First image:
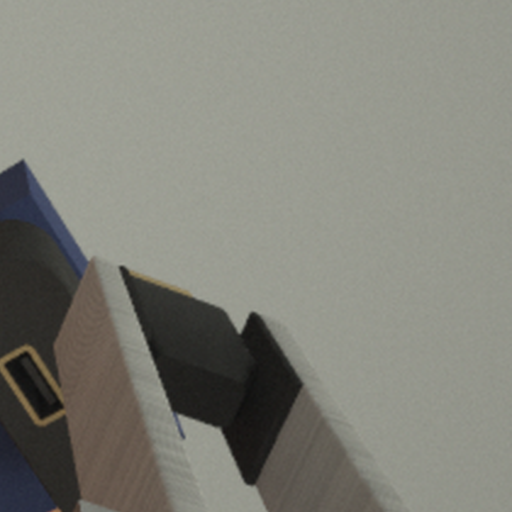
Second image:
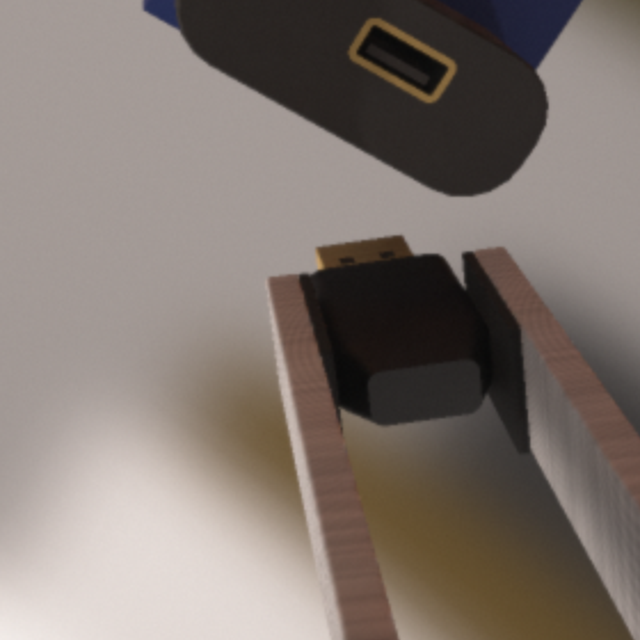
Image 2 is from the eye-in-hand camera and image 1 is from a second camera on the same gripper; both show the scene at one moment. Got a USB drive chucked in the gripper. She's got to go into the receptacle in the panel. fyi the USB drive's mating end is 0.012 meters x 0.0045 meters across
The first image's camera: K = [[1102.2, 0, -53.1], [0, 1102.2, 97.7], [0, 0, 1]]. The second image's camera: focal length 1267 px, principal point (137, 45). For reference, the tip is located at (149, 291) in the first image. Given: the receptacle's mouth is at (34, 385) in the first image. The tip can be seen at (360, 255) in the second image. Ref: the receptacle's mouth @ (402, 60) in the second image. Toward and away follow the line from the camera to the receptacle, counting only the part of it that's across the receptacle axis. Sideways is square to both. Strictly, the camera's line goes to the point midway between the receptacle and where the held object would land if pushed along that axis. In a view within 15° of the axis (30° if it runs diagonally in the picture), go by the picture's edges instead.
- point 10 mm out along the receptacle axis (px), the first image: (38, 416)
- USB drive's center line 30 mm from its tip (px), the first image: (184, 372)
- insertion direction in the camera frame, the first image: [0.01, -0.22, 0.97]
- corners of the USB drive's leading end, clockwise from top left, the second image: (314, 246), (402, 233), (405, 263), (318, 276)
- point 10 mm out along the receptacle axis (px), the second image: (417, 78)
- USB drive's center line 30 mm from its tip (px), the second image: (412, 365)
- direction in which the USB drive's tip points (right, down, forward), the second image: [-0.03, -0.26, 0.97]
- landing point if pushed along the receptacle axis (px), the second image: (352, 236)
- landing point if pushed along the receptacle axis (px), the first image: (142, 274)

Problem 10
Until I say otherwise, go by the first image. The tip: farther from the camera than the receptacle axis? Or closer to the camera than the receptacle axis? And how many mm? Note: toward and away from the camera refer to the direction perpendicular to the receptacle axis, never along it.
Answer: closer, 14.6 mm

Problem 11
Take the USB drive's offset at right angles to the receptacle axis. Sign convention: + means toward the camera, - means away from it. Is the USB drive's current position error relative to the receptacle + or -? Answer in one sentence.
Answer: The error is +.

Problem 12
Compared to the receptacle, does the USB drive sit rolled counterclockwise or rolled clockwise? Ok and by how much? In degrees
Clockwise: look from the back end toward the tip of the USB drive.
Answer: counterclockwise, 38°

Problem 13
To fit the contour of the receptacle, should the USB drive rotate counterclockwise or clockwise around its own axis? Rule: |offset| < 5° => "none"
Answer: clockwise

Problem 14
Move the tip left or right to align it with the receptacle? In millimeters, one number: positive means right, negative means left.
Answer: -21.9

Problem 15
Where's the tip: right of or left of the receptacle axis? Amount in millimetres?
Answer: right, 21.9 mm

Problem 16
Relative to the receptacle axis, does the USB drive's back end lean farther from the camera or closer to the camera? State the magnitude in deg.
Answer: closer, 3°

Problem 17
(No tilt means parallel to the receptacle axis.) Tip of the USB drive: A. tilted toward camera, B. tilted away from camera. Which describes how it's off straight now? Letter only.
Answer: B
